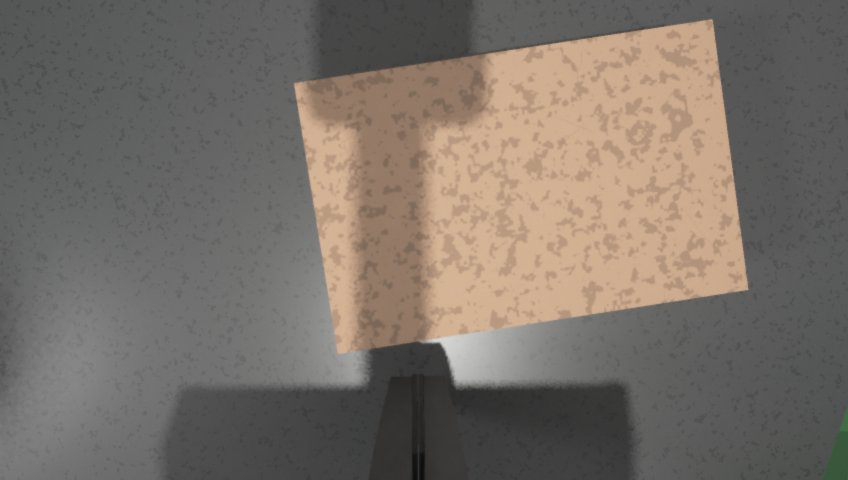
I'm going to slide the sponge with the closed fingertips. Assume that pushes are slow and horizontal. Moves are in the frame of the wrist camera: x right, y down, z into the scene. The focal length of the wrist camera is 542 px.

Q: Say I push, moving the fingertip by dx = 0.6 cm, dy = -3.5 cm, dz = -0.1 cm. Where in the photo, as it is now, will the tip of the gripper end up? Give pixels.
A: (441, 267)

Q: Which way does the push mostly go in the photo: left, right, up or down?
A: up

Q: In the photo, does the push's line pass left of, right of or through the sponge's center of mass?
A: Left of it

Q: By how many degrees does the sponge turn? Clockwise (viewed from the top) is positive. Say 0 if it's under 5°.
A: 14
